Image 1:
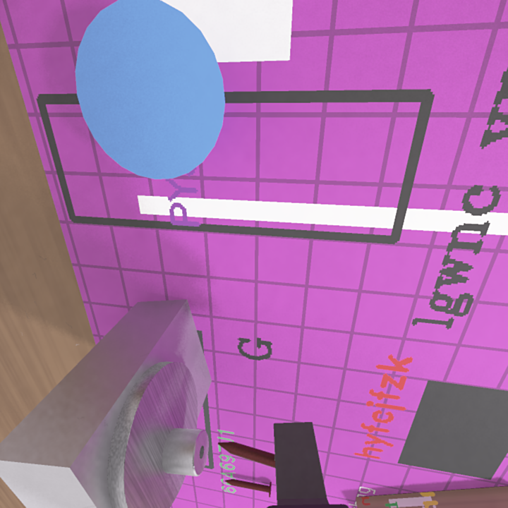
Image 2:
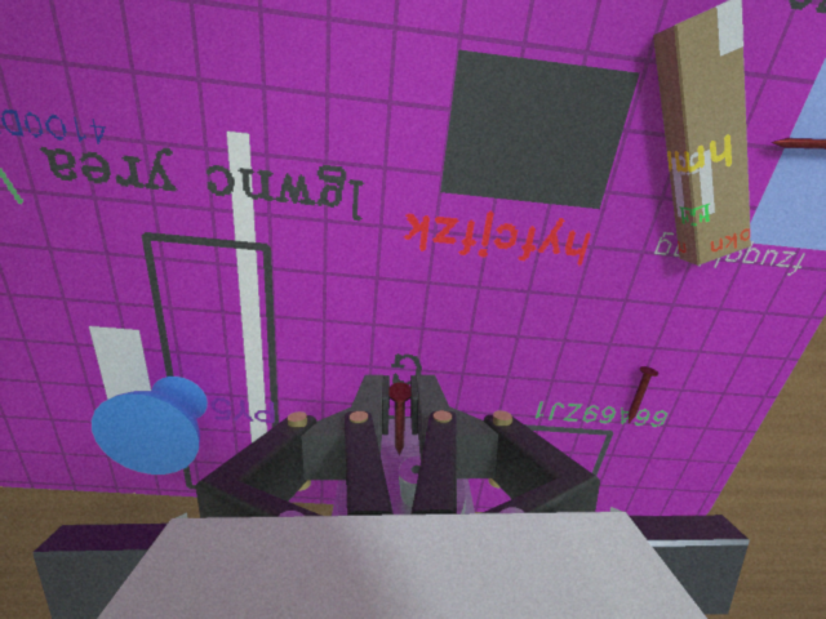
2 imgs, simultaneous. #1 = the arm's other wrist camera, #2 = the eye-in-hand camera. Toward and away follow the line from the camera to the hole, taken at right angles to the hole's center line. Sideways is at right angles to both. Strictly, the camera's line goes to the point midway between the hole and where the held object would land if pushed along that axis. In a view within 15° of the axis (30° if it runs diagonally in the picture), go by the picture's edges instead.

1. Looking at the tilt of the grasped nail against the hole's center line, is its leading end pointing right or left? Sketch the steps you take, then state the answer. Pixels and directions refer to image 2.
Leading end at (399, 455)
30 mm back along its center line: (400, 394)
If it were straight, that would be at (391, 385)
The difference has a component of 7.5 px right
At about 3.11 px/mm, that's 7.5 / 3.11 = 2.4 mm
Its back end leans asin(2.4 / 30) = 5° that way, so its leading end points left
=> Left
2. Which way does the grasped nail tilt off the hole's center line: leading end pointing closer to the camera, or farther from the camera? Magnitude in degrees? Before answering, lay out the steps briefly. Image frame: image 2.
If it were straight, the grasped nail would be seen about 45° from end-on
It's seen about 36° from end-on
Its back end leans 45 - 36 = 9° closer to the camera, so its leading end points farther from the camera
=> Farther, 9 degrees
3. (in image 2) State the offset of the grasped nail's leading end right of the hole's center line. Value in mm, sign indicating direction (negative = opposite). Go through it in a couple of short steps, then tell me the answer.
Leading end at (399, 455), hole at (416, 469)
Gap along the axis ≈ 7.5 mm
Pushed straight in, it lands at (401, 470)
Its miss has a component of 15.5 px left
Scale that way ≈ 2.73 px/mm
Offset = 15.5 / 2.73 = 5.7 mm
=> -5.7
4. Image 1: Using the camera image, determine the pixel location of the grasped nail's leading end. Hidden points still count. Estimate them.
(218, 443)
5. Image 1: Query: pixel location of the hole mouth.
(201, 452)
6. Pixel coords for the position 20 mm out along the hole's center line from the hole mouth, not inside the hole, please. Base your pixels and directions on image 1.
(256, 456)
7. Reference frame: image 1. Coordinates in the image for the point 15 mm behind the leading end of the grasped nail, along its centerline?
(259, 456)
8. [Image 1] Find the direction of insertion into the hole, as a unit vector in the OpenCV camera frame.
[-0.97, 0.08, 0.22]
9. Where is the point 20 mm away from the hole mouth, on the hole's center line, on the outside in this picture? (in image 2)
(412, 426)
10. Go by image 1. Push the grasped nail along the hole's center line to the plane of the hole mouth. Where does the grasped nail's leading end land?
(198, 441)
